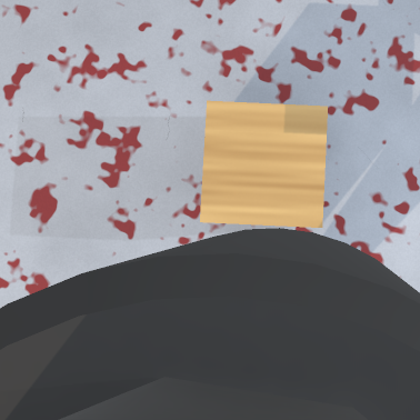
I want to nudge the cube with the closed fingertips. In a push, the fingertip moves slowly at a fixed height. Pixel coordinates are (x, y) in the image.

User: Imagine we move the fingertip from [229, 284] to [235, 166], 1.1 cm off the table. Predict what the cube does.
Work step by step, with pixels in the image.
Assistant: In the image, it goes mostly up.
The center of mass is at [268, 167].
The push's line passes left of the center of mass.
Pushing up, left of the center of mass, turns it clockwise.
Answer: It slides, and turns clockwise by about 30° (seen from above).
